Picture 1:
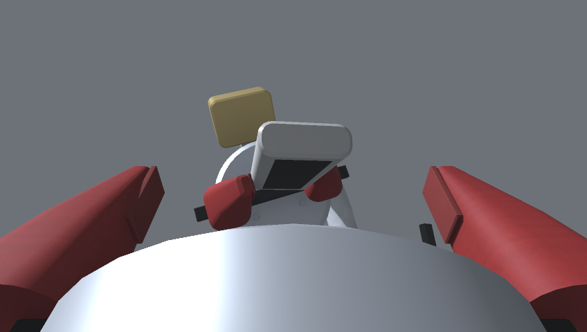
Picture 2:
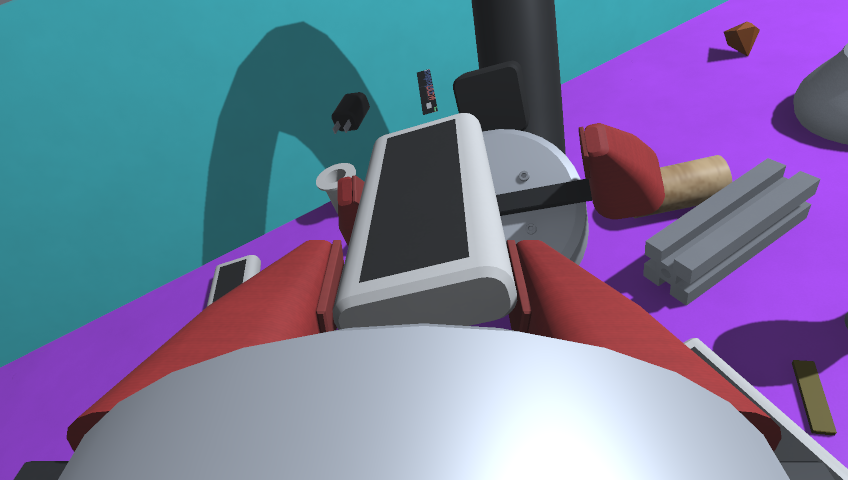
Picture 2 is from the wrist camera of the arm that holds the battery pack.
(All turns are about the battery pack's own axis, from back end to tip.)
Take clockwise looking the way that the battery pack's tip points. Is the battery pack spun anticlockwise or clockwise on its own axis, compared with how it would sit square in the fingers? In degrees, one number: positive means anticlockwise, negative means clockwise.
17
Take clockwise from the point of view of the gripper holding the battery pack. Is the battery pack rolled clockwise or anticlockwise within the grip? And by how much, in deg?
anticlockwise, 17 degrees
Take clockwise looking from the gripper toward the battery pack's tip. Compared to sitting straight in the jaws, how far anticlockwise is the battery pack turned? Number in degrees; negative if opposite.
17
